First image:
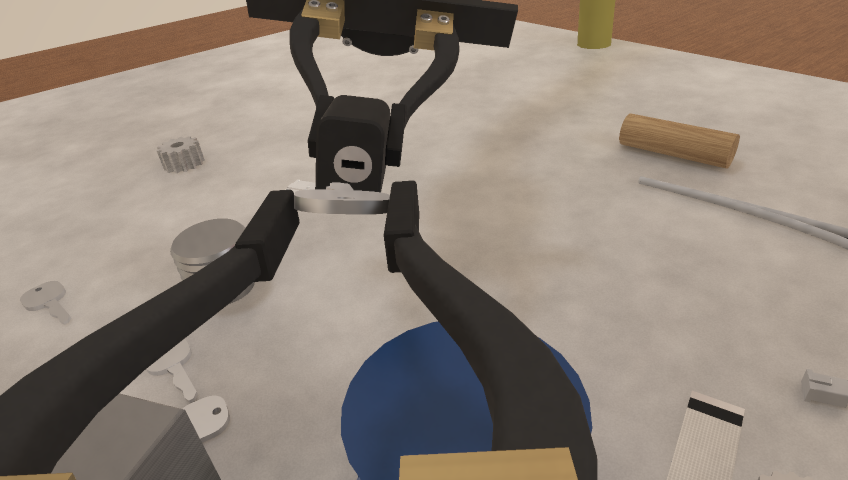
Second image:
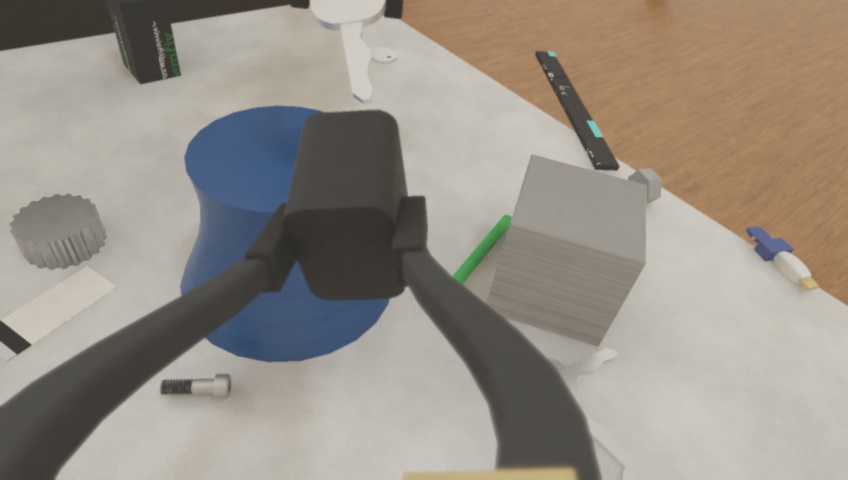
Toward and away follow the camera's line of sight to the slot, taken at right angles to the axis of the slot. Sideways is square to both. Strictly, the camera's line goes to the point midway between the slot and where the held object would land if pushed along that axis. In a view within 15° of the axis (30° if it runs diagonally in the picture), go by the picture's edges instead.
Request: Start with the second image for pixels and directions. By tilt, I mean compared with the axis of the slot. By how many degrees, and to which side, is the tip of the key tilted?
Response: 14° to the right
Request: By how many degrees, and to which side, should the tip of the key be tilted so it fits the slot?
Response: 14° to the left
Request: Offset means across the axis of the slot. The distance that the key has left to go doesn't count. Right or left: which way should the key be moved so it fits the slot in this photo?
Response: left
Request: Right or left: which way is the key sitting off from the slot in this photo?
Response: right
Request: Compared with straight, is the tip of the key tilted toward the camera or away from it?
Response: The tip is tilted 15° away from the camera.
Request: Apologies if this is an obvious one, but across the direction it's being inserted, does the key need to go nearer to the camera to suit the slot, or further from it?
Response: further
